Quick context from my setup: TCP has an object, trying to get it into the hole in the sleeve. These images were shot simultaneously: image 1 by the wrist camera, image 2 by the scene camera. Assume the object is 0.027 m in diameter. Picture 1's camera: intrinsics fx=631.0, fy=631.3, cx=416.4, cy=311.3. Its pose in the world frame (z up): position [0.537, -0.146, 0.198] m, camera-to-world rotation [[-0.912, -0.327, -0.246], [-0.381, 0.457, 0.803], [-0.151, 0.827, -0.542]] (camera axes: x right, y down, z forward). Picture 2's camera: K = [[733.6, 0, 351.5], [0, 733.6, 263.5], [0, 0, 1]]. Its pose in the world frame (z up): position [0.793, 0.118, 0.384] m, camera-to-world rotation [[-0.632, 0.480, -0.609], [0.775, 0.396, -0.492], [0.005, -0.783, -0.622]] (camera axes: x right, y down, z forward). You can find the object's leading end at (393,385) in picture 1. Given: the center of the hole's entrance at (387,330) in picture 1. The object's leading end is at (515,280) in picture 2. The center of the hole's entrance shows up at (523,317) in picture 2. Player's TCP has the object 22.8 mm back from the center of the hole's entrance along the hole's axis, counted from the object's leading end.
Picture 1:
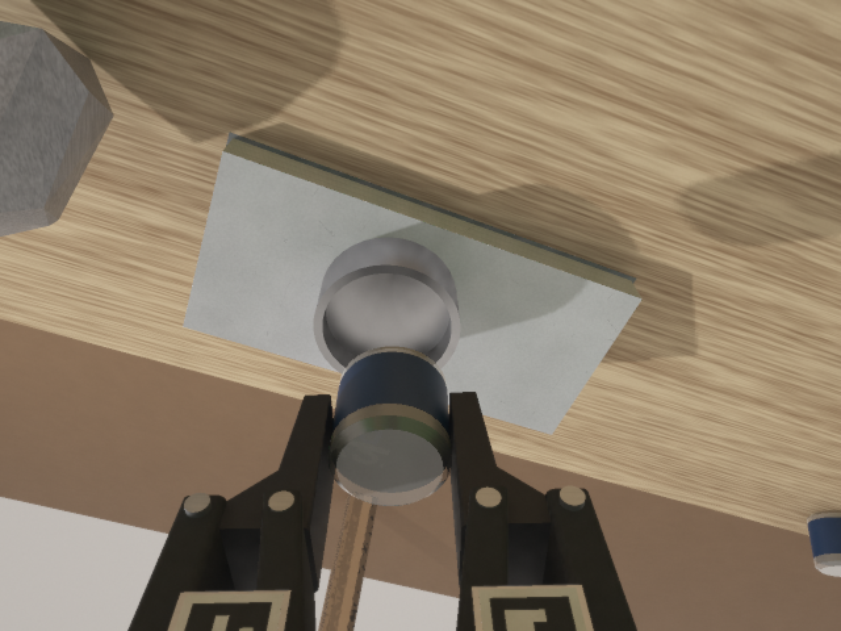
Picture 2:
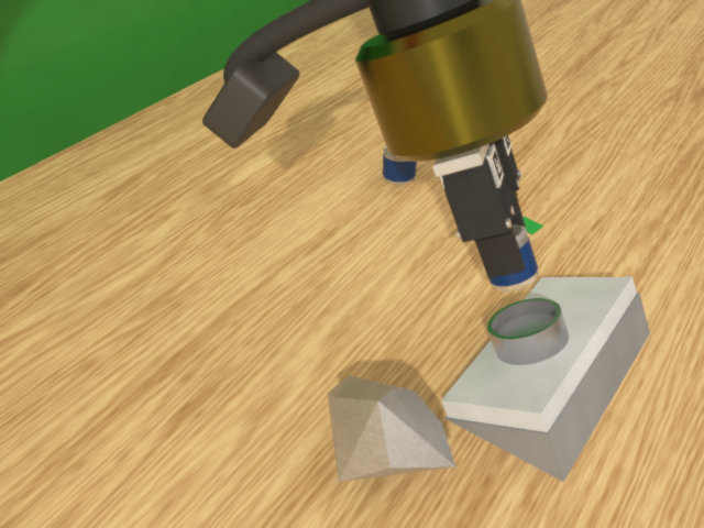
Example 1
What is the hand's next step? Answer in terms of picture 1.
It's lined up and straight, so guide it straight in.
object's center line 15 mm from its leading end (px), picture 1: (391,425)
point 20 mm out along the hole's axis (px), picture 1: (384,373)
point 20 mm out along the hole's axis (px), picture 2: (513,287)
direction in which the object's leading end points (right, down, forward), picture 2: [0.36, 0.86, 0.36]
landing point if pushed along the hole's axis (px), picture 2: (526,315)
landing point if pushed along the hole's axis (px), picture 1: (395,334)
